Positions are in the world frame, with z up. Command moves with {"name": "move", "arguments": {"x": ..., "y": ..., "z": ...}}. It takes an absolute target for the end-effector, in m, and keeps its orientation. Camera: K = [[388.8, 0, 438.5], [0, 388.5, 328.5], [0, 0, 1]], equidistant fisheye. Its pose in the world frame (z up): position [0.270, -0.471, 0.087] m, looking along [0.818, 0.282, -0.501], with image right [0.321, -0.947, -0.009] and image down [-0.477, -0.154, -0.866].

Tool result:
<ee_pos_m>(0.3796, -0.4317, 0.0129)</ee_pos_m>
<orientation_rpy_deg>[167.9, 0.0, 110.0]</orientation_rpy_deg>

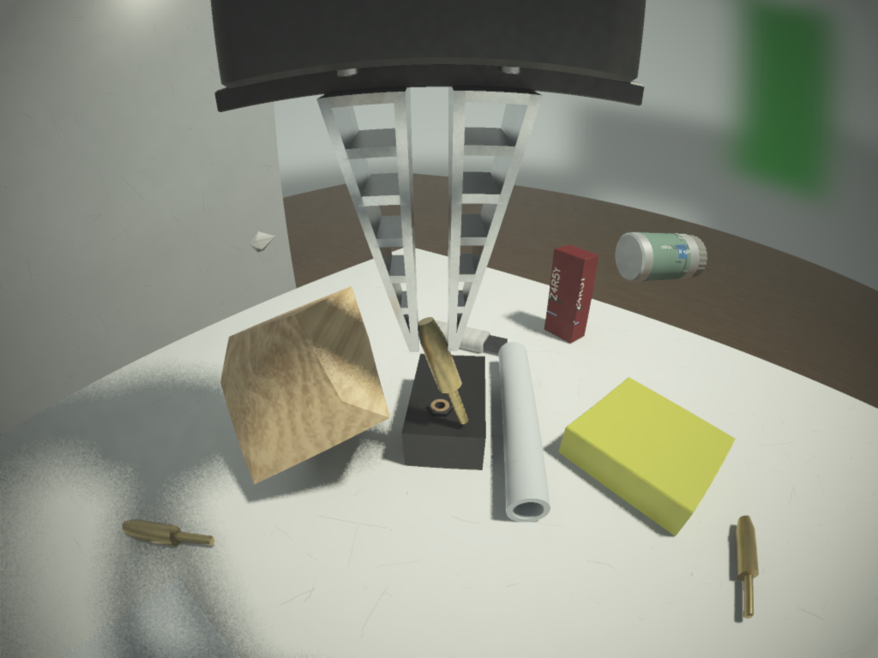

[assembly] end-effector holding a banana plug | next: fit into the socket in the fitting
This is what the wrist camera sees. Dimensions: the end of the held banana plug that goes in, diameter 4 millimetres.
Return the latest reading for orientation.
[167.9, 0.0, 110.0]
